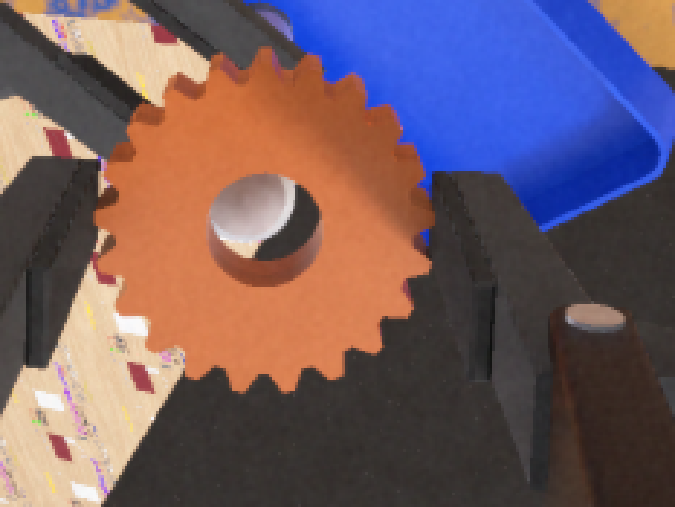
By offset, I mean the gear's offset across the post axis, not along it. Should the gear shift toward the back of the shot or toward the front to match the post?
Toward the back
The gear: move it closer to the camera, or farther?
Farther
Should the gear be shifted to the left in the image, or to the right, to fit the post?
It should be shifted to the left.
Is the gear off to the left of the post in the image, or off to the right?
It's off to the right.
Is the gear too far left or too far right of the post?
right
